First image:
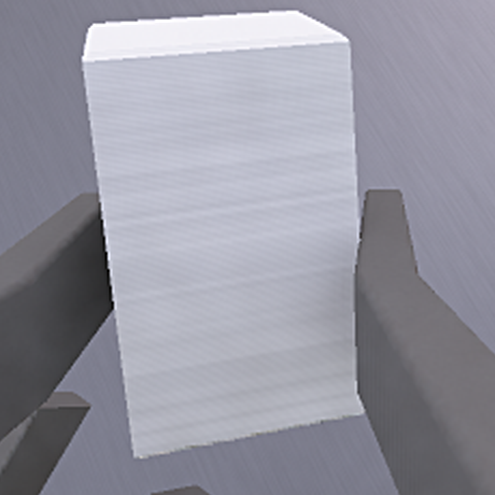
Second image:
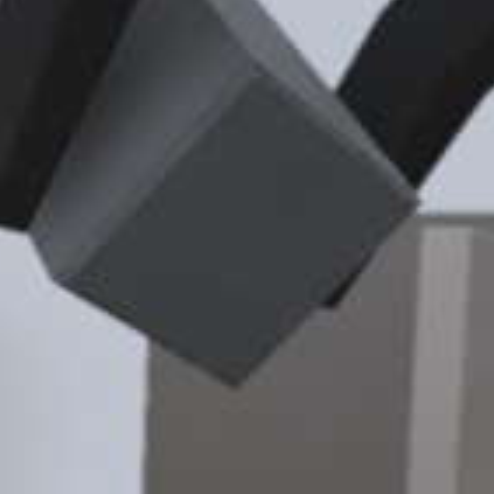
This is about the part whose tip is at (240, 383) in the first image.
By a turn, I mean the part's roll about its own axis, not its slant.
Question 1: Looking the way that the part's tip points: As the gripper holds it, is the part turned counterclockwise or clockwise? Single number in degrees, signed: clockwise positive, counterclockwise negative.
-17
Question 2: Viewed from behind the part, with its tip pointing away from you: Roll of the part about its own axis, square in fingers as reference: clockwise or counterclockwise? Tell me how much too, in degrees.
Counterclockwise, 17°
